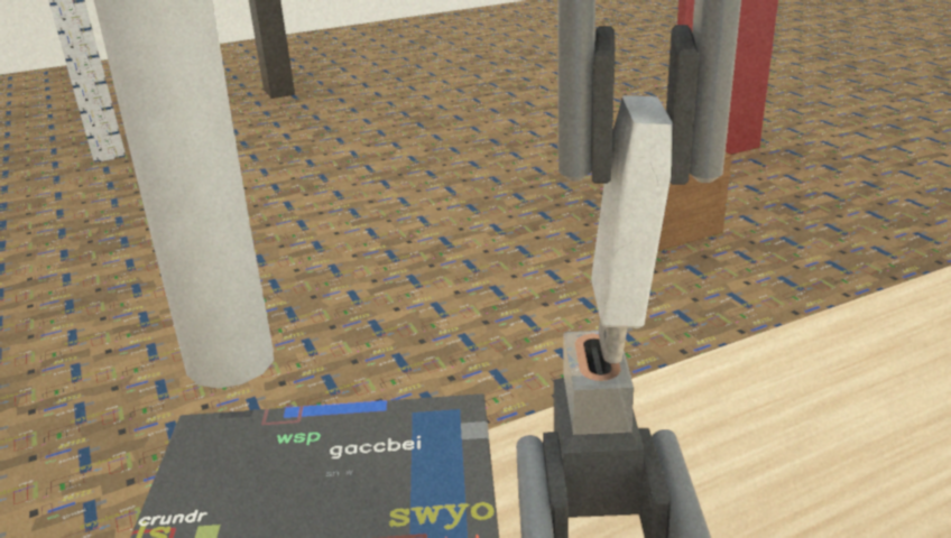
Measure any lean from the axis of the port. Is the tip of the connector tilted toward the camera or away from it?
away

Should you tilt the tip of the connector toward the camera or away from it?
toward

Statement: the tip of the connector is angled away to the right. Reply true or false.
false

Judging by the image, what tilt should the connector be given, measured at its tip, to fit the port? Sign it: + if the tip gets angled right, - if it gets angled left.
6°

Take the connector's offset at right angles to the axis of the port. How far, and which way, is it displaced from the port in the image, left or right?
1.7 mm right

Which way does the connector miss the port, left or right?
right

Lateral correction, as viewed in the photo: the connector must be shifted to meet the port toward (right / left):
Left

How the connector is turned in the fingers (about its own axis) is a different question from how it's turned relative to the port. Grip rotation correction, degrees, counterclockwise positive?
-8°
